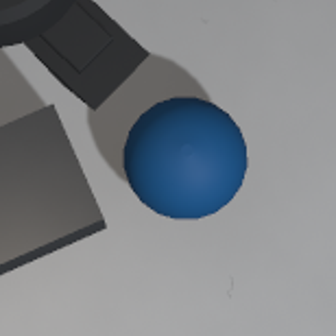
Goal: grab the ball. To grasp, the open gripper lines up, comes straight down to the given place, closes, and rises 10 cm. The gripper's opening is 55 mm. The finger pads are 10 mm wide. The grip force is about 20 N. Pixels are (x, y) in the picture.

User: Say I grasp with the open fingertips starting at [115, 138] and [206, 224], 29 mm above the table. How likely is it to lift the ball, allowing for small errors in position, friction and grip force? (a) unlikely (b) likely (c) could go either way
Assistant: c
